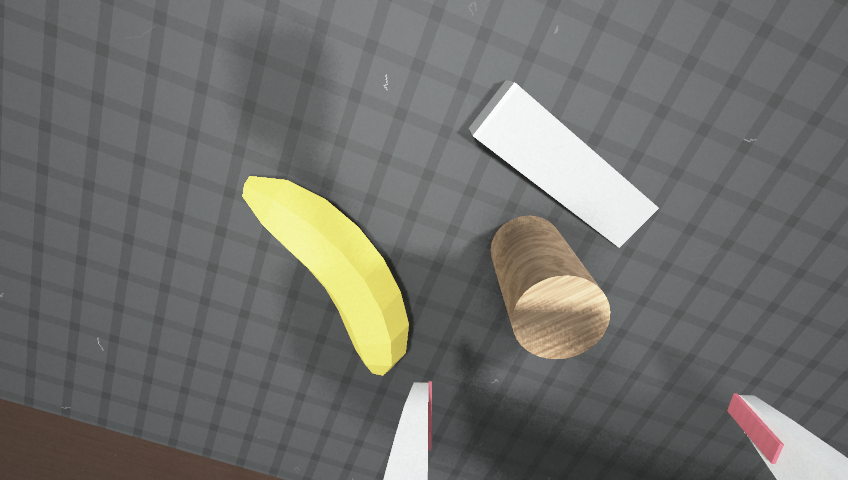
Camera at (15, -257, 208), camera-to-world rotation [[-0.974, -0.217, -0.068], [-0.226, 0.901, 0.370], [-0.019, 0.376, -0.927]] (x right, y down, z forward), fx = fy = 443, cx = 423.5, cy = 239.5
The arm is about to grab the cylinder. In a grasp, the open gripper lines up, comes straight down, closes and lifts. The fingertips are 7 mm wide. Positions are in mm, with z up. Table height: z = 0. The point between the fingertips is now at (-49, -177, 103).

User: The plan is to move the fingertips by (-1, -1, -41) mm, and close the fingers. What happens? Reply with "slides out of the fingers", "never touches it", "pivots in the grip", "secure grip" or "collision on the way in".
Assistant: secure grip
